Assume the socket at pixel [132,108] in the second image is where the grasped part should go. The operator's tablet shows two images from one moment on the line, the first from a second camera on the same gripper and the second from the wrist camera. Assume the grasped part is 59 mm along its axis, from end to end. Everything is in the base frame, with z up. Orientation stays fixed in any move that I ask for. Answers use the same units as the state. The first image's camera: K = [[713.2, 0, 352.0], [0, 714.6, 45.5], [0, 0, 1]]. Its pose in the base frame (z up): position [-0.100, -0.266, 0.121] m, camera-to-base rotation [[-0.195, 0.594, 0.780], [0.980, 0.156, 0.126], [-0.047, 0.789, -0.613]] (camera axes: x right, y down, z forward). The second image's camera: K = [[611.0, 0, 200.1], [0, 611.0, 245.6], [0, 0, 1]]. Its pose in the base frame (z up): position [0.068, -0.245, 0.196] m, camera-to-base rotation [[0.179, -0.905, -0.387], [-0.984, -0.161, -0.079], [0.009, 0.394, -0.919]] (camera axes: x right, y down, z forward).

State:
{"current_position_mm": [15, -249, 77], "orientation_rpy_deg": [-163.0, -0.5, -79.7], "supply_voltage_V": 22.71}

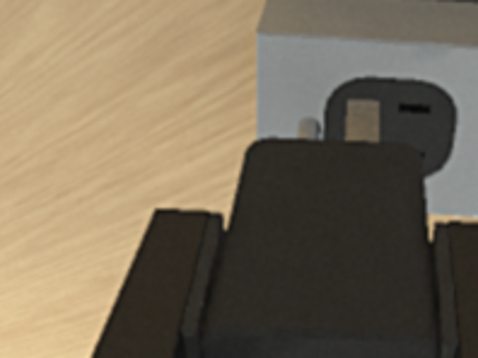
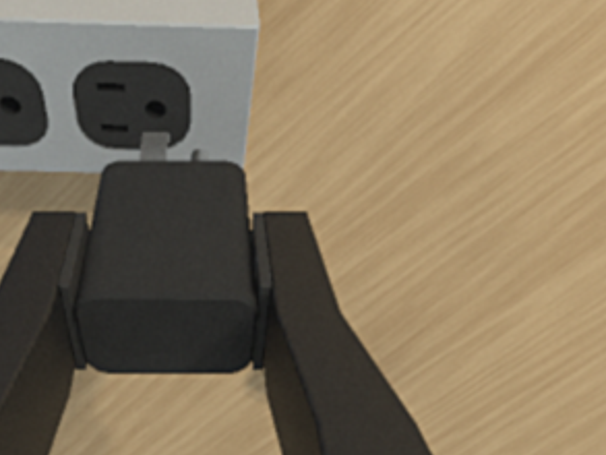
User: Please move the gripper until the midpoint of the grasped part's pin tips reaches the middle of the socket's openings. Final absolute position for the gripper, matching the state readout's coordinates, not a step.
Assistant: [23, -236, 71]
